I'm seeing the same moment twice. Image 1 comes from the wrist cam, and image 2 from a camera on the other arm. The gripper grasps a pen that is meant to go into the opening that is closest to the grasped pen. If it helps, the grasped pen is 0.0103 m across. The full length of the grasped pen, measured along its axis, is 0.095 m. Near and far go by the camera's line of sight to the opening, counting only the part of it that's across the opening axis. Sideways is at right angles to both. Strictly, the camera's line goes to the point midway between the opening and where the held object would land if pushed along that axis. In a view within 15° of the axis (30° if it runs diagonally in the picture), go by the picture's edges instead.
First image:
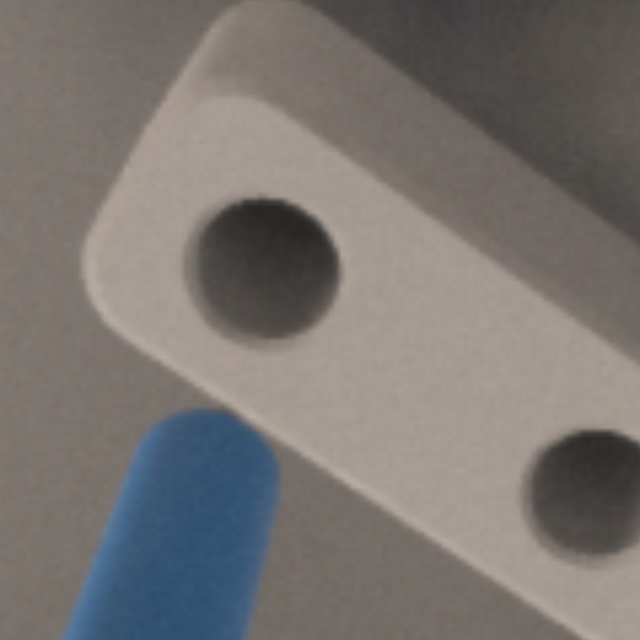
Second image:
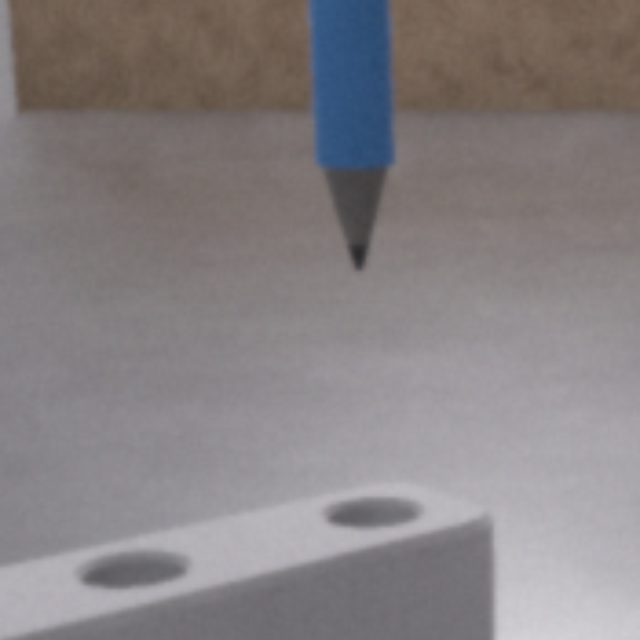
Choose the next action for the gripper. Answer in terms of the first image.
It's lined up and straight, so push it straight in.
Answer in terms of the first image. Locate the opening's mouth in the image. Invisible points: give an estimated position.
[267, 272]
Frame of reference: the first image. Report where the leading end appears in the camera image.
[227, 411]
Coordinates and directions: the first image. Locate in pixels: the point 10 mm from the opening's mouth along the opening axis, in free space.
[256, 306]
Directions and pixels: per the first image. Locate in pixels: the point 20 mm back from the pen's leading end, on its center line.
[197, 509]
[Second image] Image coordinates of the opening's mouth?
[373, 512]
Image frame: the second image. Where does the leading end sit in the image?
[359, 269]
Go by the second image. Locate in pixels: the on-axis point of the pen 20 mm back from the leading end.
[353, 119]
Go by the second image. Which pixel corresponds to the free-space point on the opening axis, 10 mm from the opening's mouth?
[370, 442]
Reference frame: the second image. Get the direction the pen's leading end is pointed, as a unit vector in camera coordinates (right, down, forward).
[-0.02, 0.97, 0.24]
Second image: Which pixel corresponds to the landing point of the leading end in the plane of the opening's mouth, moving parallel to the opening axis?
[367, 511]
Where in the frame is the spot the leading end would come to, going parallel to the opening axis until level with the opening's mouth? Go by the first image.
[267, 281]
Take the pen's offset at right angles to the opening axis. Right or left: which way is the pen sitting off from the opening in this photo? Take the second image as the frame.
left
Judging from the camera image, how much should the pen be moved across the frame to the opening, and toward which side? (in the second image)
1 mm toward the right
